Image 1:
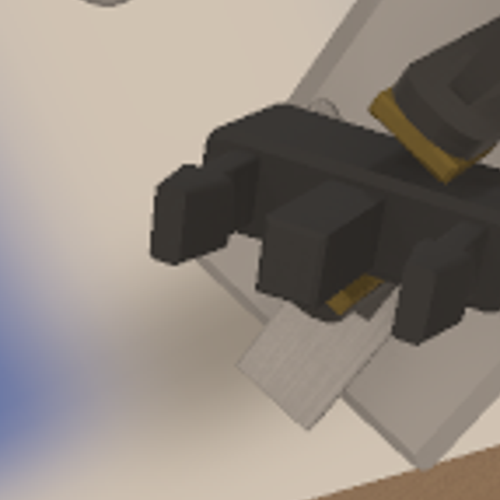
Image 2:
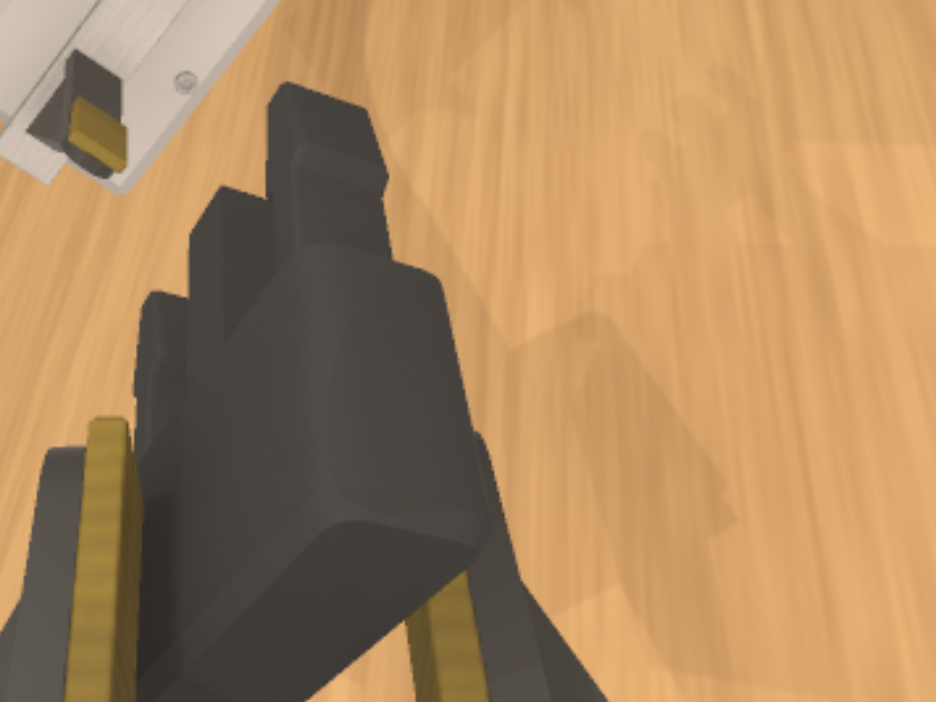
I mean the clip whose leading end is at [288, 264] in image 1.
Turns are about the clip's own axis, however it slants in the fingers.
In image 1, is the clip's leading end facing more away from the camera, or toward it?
Toward

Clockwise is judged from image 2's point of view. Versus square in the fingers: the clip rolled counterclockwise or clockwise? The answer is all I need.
Clockwise

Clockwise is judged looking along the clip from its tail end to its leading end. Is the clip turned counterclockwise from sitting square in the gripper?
No

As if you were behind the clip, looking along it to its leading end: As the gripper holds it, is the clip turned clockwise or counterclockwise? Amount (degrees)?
27° clockwise

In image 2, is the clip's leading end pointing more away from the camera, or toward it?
Away

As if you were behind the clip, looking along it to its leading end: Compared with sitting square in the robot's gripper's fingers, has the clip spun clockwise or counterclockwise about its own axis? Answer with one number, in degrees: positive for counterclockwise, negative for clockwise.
-27
